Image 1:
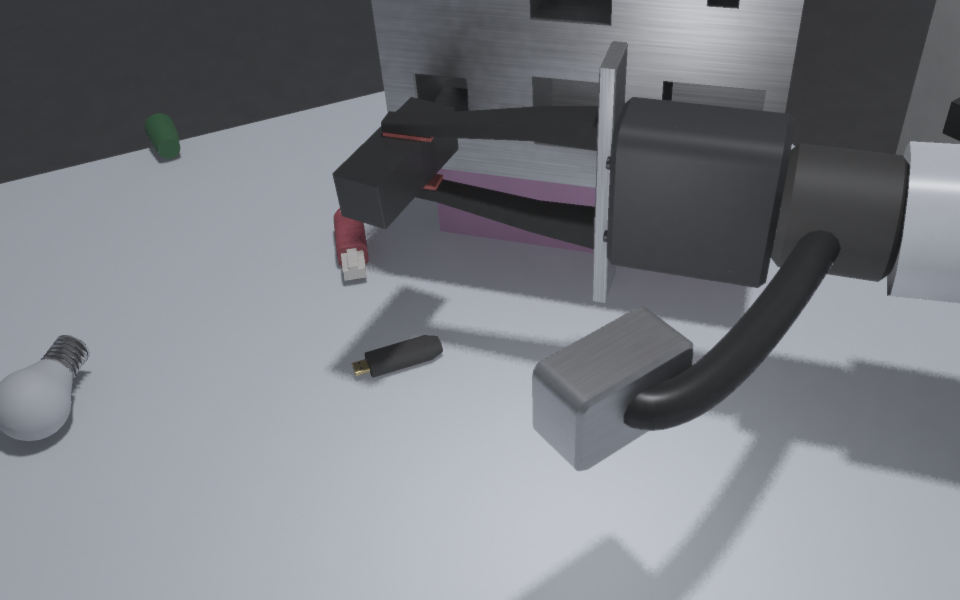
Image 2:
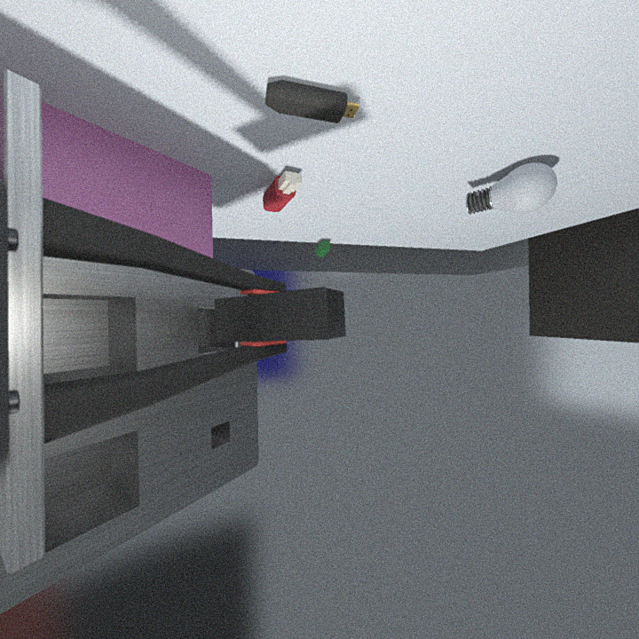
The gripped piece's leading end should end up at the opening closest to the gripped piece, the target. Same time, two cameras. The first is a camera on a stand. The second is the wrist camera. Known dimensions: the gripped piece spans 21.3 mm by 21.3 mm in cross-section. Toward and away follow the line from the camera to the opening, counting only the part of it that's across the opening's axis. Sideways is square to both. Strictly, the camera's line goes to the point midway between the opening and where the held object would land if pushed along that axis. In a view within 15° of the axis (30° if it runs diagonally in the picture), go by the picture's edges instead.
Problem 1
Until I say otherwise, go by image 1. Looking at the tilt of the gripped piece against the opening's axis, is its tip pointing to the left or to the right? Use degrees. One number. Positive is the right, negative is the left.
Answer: 8
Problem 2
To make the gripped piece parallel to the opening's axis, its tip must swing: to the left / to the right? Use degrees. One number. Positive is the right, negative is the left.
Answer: -8
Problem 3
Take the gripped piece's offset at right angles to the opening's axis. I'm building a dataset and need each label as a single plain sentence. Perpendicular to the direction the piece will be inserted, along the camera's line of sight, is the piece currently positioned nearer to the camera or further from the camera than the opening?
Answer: It is positioned further from the camera.
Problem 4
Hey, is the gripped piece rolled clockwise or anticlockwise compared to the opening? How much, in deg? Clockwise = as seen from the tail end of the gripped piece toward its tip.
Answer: 1° clockwise
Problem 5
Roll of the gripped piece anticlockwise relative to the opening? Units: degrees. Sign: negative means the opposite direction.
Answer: -1
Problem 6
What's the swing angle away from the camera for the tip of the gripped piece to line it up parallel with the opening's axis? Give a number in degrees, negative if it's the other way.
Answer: 8
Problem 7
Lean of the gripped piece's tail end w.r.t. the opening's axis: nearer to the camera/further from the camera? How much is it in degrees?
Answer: 8° further
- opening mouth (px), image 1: (442,101)
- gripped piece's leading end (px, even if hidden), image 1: (435,122)
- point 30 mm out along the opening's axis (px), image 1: (417,137)
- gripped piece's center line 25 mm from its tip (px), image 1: (405,153)
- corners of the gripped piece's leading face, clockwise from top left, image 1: (412,97), (453,107), (458,147), (418,137)
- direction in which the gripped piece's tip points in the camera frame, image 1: [0.47, -0.64, 0.61]
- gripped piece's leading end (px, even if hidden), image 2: (229,320)
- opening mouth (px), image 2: (219,329)
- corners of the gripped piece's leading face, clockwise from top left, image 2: (214,300), (241,302), (243,338), (216,341)
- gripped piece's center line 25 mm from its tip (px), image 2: (269,317)
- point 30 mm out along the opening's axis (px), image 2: (256,331)
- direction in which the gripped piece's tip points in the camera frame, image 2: [-0.90, 0.06, 0.44]
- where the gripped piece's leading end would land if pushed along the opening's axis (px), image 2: (219,320)
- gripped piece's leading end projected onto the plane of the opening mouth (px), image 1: (442,111)
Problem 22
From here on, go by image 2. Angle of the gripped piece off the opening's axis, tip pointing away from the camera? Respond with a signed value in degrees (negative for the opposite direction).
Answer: -11
